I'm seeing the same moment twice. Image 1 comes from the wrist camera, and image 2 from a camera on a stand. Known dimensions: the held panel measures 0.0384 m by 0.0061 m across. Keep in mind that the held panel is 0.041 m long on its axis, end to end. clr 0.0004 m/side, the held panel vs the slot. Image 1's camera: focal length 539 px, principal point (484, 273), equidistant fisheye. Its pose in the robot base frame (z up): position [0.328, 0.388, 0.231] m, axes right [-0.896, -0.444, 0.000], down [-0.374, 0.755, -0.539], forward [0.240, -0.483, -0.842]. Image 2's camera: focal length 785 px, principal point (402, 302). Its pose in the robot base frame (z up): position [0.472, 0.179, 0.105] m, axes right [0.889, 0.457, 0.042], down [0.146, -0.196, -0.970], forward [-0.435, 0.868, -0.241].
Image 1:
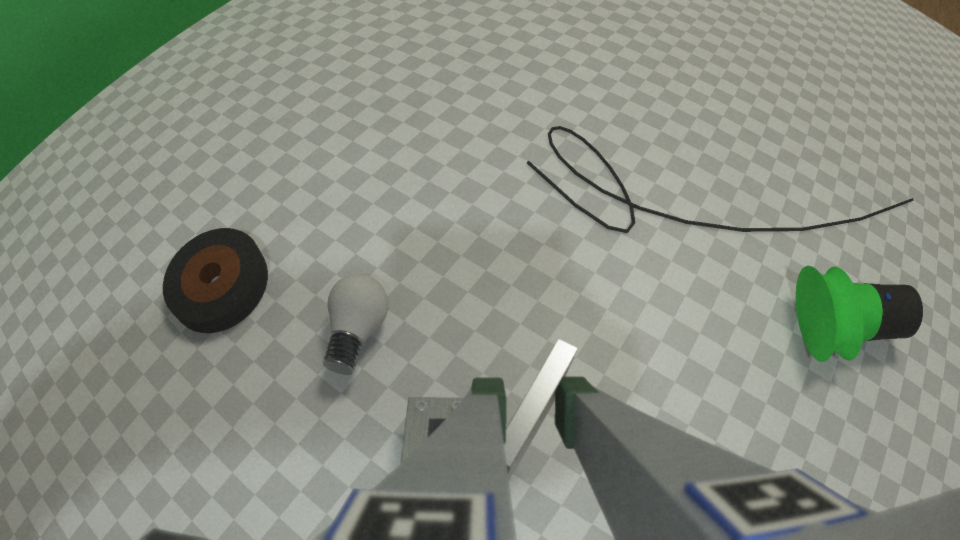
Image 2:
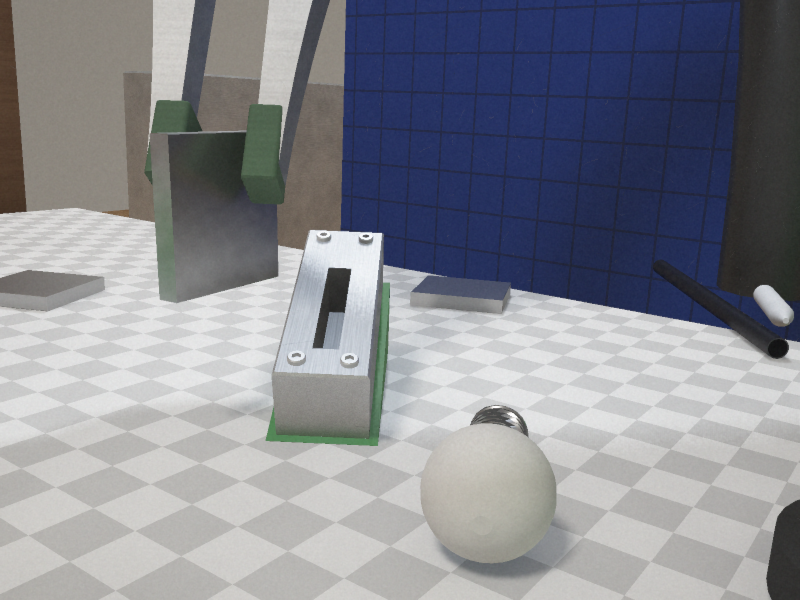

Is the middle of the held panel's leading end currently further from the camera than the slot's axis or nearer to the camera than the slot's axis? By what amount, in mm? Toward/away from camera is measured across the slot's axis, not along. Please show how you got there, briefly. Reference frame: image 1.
Image 1: leading end at (521, 440), slot at (435, 463)
Image 2: leading end at (223, 287), slot at (333, 305)
Let g be the gap along the axis, d the offset away from image 1's camera, and s the offset to the right in image 1
s ≈ 29.0 mm
In image 1 it looks 4.0 mm out along the axis: 0.55 g + 0.83 d - 0.12 s = 4.0
In image 2 it looks 5.3 mm out along the axis: 0.82 g - 0.57 d + 0.05 s = 5.3
Solving: g = 7.5 mm, d = 4.0 mm
Answer: Further, 4.0 mm

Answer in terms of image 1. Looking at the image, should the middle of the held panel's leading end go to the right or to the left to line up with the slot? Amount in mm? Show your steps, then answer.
Leading end at (521, 440), slot at (435, 463)
Gap along the axis ≈ 7.4 mm
Pushed straight in, it lands at (520, 452)
Its miss has a component of 85.9 px to the right
Scale that way ≈ 2.96 px/mm
Offset = 85.9 / 2.96 = 29.0 mm
Answer: Left, 29.0 mm

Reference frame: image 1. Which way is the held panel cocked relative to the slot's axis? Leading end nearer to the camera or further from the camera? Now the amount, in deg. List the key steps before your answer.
If it were straight, the held panel would be seen about 36° from end-on
It's seen about 16° from end-on
Its back end leans 36 - 16 = 20° nearer to the camera, so its leading end points further from the camera
Answer: Further, 20°

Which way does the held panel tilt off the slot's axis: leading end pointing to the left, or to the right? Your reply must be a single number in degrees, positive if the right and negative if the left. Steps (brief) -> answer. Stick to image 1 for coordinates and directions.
Leading end at (521, 440)
30 mm back along its center line: (531, 412)
If it were straight, that would be at (527, 380)
The difference has a component of 2.0 px to the right
At about 3.49 px/mm, that's 2.0 / 3.49 = 0.6 mm
Its back end leans asin(0.6 / 30) = 1° that way, so its leading end points to the left
Answer: -1

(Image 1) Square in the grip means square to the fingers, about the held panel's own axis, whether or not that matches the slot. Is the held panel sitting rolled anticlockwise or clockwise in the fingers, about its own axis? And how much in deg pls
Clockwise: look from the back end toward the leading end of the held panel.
Clockwise, 30°

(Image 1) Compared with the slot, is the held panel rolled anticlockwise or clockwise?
Clockwise

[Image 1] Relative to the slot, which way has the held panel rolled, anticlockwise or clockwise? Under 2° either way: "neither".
Clockwise
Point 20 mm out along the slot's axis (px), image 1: (430, 428)
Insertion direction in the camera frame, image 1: [0.00, 0.80, 0.60]
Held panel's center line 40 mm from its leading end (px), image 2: (217, 134)
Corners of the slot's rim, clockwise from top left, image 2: (328, 267), (351, 268), (339, 349), (312, 348)
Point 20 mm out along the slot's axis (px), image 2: (332, 242)
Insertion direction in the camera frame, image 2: [-0.03, 0.82, 0.57]
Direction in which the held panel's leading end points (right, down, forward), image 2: [-0.02, 0.97, 0.24]
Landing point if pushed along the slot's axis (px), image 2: (225, 310)

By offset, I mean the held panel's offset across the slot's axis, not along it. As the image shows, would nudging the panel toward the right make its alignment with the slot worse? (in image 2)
No

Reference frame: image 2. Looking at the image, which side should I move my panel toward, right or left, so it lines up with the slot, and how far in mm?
Right, 29.3 mm
